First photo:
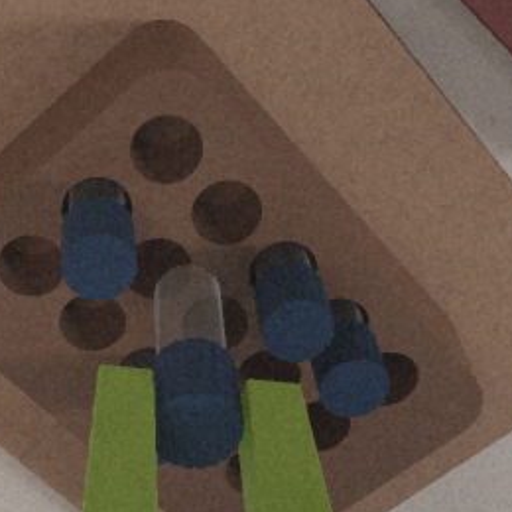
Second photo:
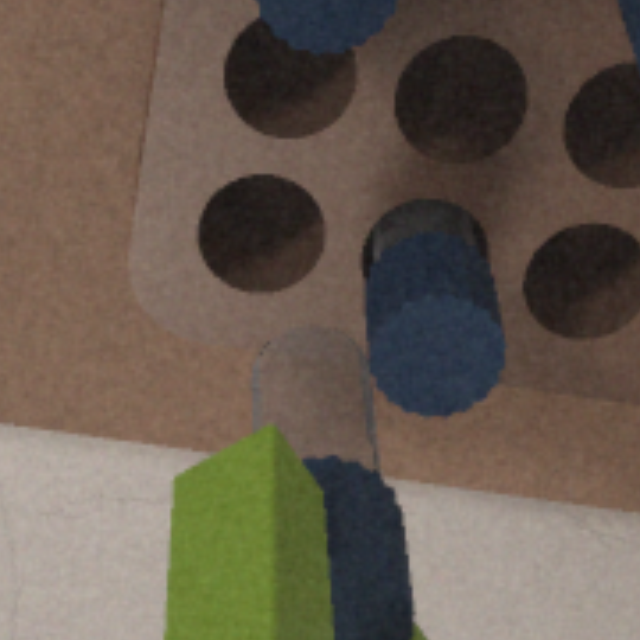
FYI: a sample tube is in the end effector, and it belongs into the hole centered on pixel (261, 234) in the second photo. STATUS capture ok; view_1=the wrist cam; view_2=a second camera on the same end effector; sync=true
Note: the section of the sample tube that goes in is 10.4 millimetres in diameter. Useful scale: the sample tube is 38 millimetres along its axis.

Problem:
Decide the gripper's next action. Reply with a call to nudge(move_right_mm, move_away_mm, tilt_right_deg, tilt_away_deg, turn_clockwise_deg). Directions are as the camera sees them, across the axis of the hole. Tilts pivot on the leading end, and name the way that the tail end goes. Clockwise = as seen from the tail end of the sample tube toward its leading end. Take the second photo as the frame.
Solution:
nudge(-4.3, 4.7, -1, -2, 0)
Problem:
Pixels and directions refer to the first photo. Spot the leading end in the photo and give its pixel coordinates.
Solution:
[187, 291]
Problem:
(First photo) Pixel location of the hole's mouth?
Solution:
[166, 150]
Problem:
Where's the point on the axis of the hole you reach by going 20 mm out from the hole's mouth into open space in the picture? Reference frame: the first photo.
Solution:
[173, 201]
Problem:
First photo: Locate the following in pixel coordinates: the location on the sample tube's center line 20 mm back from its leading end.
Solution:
[191, 359]
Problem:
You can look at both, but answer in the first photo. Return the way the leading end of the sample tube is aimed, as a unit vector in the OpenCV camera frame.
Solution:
[0.02, -0.63, 0.77]
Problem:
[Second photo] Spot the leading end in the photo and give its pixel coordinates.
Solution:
[310, 373]
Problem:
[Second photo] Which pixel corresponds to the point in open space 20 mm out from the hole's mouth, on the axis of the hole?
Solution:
[261, 325]
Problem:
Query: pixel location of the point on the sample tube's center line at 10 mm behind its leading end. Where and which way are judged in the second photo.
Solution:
[314, 432]
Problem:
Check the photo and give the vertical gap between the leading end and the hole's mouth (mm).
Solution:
38.6
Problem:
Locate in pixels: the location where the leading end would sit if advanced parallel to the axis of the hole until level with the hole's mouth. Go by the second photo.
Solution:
[303, 190]
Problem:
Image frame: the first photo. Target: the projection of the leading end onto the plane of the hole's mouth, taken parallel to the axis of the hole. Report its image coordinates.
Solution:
[171, 182]
